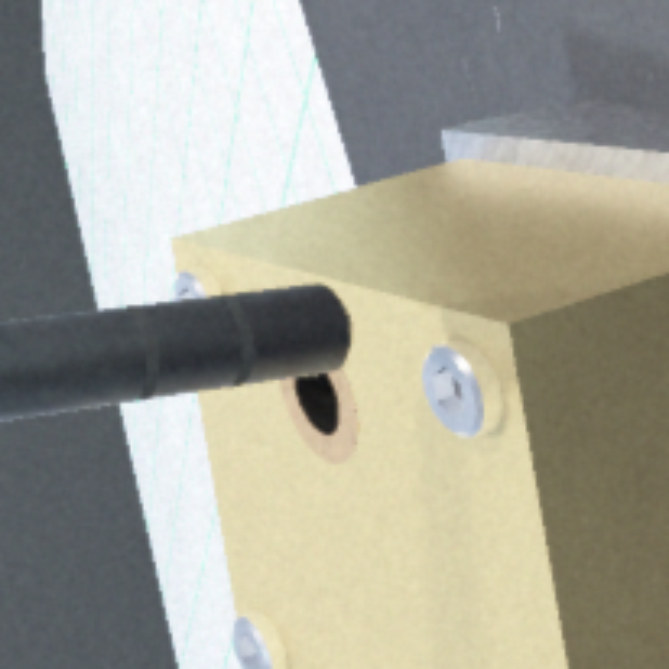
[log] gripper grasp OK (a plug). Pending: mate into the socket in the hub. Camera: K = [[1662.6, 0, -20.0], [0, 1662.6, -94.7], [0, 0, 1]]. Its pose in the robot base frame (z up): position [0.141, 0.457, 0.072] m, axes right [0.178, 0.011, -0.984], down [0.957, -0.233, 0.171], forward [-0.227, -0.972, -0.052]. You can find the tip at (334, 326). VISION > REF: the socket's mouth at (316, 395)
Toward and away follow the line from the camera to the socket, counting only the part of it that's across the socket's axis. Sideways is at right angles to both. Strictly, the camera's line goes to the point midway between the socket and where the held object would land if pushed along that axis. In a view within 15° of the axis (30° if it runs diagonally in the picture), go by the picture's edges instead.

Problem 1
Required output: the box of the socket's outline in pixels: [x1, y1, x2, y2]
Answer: [293, 355, 340, 435]
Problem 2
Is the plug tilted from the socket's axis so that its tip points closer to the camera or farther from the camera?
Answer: farther
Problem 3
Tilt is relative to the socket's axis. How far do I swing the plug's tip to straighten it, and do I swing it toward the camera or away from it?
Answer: 5°, toward the camera
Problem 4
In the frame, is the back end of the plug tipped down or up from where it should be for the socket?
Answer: up
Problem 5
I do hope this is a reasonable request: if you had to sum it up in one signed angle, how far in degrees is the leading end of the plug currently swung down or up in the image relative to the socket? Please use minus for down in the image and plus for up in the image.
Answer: -7°
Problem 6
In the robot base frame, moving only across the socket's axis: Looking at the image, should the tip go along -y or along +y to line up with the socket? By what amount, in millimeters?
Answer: -y, 19.9 mm
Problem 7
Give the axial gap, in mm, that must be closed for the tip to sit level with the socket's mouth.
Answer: 8.7 mm
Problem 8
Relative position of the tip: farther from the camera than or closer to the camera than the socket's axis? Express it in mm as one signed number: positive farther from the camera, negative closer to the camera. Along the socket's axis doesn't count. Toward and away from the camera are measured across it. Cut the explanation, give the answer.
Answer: -21.6
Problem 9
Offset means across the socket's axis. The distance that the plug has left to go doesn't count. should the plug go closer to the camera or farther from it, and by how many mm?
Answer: farther from the camera, 21.6 mm
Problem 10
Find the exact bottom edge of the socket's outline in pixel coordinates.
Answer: (330, 435)
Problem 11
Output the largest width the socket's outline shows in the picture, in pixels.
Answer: 84 px
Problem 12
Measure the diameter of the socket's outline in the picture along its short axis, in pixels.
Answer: 39 px
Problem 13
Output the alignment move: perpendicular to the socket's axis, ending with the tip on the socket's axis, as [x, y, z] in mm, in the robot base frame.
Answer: [7.1, -19.9, 6.2]
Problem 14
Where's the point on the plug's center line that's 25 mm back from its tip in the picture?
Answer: (25, 367)
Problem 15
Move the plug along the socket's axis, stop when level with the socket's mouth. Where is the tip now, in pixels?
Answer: (431, 296)
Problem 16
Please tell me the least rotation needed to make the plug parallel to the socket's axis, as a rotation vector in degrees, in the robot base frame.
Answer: [4, 7, -3]
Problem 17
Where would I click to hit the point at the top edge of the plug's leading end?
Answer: (327, 295)
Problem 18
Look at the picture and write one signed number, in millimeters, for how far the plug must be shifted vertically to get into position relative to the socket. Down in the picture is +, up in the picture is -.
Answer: +4.5 mm
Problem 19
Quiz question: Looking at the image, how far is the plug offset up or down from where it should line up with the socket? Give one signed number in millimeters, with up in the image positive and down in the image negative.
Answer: +4.5 mm
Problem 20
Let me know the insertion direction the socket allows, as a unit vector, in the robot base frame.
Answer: [-0.08, -0.32, -0.94]
